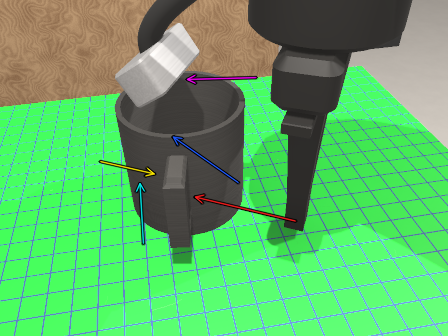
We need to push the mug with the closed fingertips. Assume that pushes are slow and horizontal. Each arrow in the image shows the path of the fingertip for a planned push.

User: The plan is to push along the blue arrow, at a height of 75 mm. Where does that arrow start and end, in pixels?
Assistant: From [238, 182] to [173, 137]

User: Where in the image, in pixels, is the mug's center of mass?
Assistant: [184, 164]

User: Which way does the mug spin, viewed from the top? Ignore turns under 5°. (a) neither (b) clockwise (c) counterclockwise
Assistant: b
